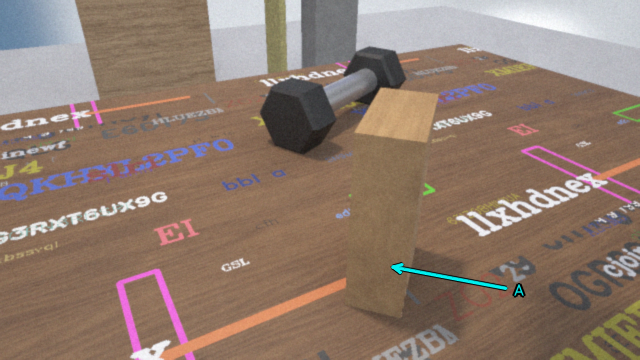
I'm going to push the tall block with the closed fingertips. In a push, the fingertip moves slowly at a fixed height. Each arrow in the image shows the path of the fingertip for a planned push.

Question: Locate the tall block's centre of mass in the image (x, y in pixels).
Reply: [390, 201]
